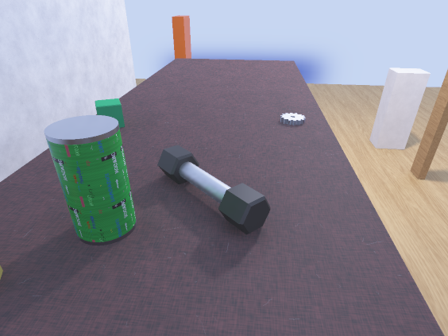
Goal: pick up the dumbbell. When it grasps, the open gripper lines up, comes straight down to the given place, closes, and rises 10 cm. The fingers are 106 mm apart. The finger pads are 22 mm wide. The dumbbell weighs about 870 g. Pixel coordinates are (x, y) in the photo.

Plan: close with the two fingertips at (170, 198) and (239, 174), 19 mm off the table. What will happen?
It's held firmly, and lifts cleanly.
